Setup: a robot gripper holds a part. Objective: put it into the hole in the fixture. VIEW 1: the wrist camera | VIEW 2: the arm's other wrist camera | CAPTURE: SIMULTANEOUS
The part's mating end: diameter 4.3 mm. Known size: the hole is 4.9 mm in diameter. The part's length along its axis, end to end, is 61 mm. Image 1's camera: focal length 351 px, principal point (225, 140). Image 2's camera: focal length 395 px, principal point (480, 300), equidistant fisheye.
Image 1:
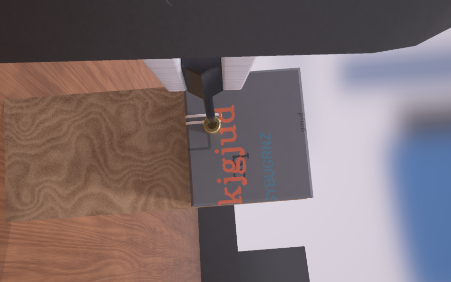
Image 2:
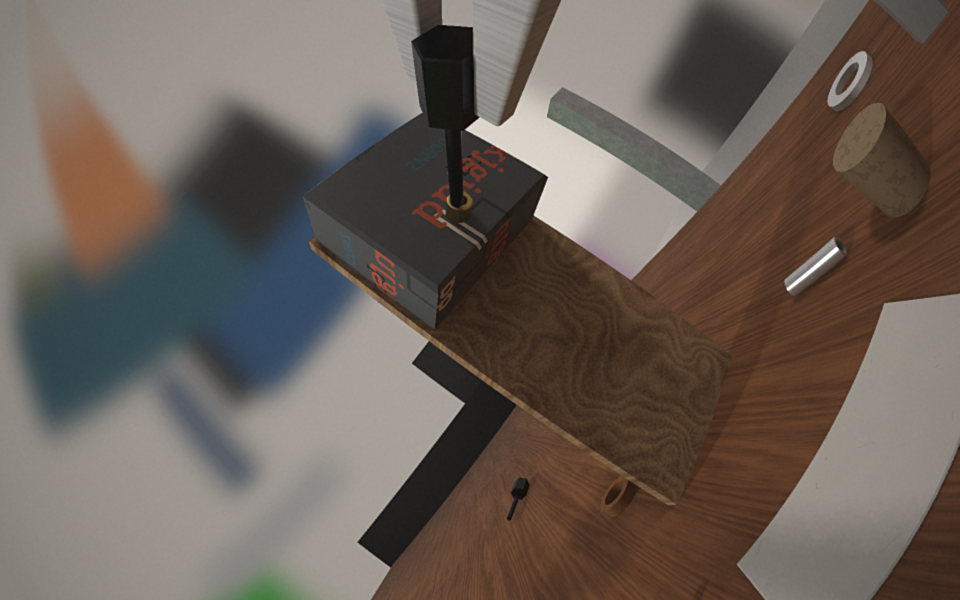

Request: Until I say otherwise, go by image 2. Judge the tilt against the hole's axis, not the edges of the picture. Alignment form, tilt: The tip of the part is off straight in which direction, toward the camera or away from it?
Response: The tip is off straight by 10° away from the camera.
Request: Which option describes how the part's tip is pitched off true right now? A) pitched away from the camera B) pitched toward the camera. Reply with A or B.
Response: A
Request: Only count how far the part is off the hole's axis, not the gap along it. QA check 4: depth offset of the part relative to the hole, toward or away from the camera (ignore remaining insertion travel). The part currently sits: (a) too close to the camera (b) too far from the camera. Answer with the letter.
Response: a
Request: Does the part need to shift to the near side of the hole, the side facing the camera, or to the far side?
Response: far
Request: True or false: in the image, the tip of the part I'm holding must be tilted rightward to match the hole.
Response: False
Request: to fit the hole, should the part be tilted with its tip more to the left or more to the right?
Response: left
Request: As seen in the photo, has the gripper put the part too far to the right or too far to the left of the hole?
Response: It has put it too far to the left.
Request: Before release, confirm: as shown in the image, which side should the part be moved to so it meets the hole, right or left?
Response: Right
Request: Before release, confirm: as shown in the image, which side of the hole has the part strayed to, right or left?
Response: Left
